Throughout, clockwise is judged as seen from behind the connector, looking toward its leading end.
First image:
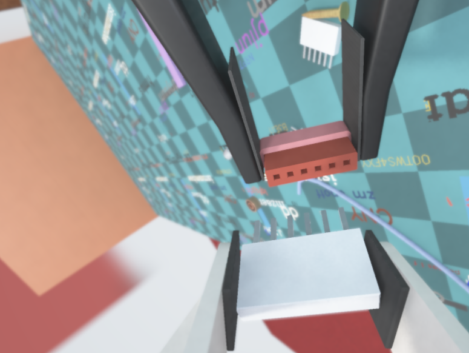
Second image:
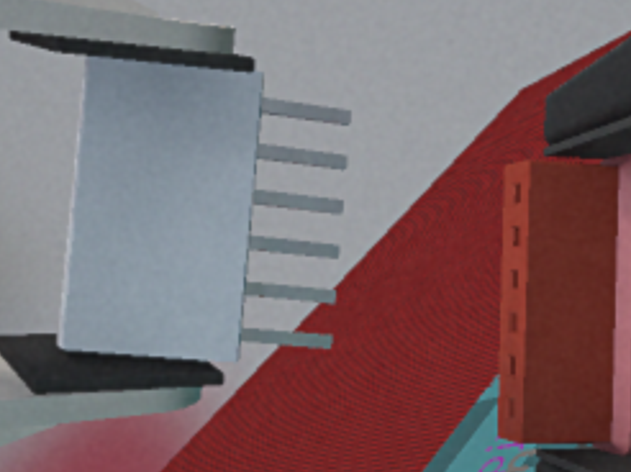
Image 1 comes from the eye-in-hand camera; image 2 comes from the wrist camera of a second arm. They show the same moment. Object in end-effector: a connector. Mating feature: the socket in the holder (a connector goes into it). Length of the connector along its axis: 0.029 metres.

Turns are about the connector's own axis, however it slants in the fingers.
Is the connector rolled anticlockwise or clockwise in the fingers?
anticlockwise
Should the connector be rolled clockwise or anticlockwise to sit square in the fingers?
clockwise
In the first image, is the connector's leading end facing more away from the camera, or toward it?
away
